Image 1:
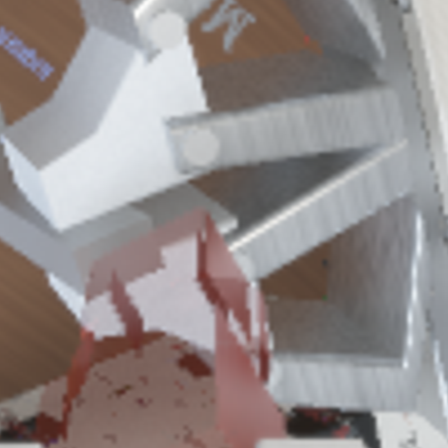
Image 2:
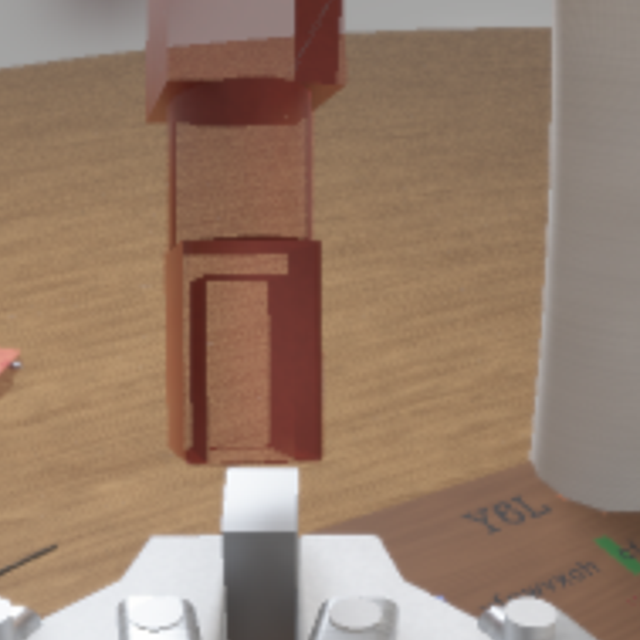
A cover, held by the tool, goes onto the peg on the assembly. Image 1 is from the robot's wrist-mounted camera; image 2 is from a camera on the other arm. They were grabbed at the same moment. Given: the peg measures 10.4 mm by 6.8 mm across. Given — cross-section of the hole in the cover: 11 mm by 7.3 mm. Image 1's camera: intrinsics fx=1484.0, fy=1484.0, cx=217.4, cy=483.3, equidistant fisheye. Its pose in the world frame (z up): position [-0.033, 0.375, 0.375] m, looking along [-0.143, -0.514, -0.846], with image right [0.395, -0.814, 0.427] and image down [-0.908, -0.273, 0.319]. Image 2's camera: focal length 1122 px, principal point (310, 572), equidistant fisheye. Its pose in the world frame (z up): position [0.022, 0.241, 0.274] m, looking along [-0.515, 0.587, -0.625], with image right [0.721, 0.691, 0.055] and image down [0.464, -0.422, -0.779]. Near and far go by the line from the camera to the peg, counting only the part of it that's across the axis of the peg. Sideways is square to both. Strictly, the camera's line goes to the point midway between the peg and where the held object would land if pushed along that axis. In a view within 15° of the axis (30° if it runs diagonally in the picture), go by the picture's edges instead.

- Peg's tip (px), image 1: (119, 258)
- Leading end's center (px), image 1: (169, 273)
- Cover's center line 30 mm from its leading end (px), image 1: (164, 396)
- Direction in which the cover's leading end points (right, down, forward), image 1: [-0.01, -0.52, 0.85]
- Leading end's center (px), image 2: (240, 455)
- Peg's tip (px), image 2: (260, 498)
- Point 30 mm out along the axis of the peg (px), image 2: (252, 191)
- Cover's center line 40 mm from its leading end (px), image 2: (238, 6)
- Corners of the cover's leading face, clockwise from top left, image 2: (166, 449), (286, 445), (325, 462), (186, 467)
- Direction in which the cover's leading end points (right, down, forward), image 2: [0.01, 0.98, 0.21]
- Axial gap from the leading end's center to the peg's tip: 7 mm
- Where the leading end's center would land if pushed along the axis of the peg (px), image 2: (243, 518)
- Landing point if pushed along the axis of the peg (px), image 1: (146, 259)
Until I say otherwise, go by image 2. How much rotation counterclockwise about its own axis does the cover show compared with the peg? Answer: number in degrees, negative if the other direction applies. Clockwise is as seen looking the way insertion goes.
14
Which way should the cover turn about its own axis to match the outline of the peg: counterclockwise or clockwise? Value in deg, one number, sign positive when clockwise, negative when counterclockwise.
14
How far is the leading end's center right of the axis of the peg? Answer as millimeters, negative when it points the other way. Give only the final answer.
-2
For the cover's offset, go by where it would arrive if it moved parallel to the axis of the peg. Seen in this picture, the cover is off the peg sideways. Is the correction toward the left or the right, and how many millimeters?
Toward the right, 2 mm
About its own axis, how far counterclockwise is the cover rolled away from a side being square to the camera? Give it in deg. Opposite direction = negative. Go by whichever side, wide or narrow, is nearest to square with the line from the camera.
10
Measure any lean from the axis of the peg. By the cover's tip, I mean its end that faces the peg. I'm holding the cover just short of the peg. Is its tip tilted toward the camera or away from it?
Toward the camera.
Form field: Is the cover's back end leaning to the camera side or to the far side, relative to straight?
The back end leans 26° to the far side.
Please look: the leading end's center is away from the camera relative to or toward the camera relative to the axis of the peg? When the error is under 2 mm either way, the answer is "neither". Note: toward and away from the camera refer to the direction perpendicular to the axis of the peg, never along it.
Toward
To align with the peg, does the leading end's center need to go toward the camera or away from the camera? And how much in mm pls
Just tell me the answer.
Away, 3 mm
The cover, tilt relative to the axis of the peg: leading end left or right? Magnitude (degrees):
Left, 1°
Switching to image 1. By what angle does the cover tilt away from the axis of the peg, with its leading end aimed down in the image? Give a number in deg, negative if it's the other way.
-21
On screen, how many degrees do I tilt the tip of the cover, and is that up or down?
21°, down
